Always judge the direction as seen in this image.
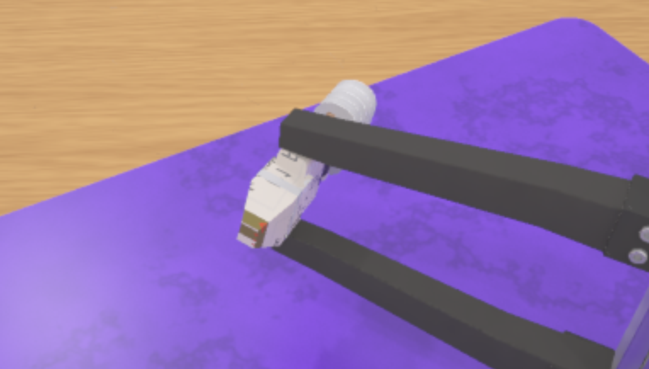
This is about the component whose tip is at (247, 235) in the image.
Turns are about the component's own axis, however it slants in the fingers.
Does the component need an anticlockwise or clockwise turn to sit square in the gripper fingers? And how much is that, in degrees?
Anticlockwise, 9.1 degrees
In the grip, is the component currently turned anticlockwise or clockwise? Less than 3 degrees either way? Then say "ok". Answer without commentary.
Clockwise
